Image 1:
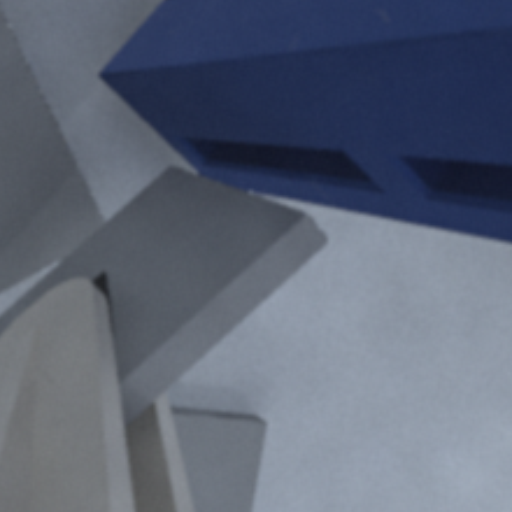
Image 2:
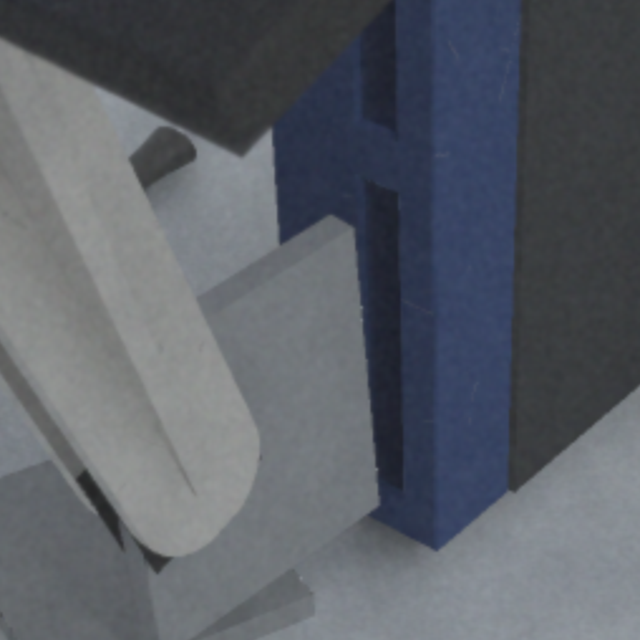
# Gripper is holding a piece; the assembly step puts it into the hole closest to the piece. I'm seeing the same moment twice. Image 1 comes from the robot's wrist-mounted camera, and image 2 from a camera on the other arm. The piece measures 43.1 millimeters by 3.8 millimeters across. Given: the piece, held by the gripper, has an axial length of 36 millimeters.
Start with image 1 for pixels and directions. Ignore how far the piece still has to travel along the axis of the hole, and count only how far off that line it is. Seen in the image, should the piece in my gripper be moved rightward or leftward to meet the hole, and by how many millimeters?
Leftward, 0.6 mm
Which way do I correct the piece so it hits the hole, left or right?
left
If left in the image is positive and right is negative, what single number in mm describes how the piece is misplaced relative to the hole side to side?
-0.6 mm
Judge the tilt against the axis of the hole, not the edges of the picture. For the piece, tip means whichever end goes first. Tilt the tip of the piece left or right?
Left
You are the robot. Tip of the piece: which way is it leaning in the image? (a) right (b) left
a
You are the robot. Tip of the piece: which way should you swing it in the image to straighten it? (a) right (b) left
b
